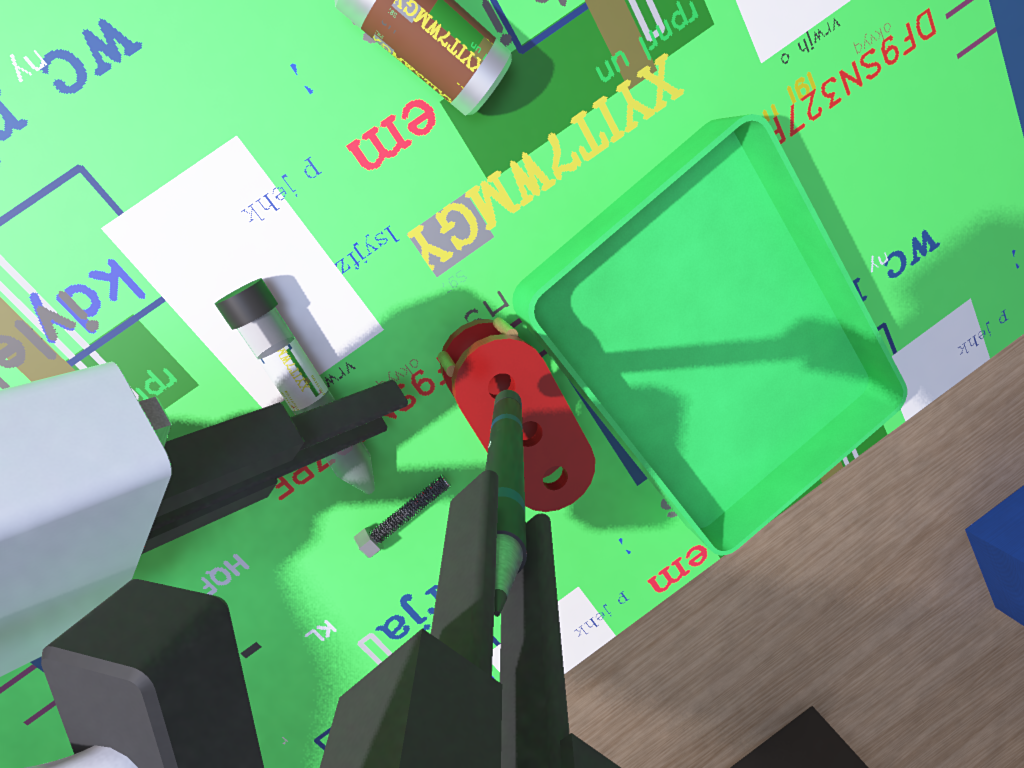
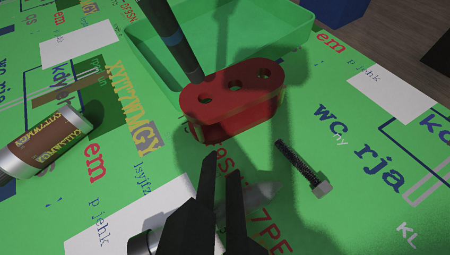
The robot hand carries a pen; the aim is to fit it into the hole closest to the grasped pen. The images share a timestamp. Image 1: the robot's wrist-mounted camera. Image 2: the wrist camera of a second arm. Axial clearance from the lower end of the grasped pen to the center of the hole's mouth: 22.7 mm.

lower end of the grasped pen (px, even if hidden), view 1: (508, 402)
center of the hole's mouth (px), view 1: (501, 386)
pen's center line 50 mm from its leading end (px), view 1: (506, 440)
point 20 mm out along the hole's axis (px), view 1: (514, 402)
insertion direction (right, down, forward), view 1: [-0.25, -0.29, 0.92]
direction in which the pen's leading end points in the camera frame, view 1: [0.01, -0.20, 0.98]
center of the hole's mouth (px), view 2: (205, 97)
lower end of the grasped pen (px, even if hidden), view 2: (197, 78)
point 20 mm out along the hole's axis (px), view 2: (200, 77)
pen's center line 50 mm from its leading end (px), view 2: (159, 14)
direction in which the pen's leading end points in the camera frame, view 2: [0.18, 0.28, 0.94]
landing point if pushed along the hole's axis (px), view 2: (203, 100)
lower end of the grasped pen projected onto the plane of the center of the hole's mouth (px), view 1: (494, 384)
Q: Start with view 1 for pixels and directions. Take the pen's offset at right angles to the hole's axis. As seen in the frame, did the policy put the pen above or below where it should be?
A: Above
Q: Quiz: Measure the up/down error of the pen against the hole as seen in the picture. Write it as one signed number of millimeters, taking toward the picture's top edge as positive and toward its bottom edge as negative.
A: +1.2 mm
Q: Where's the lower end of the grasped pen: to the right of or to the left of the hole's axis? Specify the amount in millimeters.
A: left, 3.2 mm
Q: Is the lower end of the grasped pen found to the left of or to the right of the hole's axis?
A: left
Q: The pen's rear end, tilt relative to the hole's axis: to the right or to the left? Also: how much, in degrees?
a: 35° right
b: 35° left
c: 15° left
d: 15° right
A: c
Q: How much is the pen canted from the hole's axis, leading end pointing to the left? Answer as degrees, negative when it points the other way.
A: -15
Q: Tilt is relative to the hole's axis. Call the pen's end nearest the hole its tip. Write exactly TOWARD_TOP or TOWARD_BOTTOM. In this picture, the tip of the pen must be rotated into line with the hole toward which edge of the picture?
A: TOWARD_TOP
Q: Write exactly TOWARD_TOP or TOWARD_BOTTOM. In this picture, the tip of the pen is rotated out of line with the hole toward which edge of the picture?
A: TOWARD_BOTTOM
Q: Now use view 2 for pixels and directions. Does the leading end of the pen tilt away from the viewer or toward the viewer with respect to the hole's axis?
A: away
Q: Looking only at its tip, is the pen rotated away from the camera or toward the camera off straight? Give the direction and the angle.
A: Away from the camera, 13°
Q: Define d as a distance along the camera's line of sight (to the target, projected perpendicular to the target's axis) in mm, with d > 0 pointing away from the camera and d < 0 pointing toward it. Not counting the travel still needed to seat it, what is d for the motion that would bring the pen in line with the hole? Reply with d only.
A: 2.7
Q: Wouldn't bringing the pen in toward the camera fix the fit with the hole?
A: No
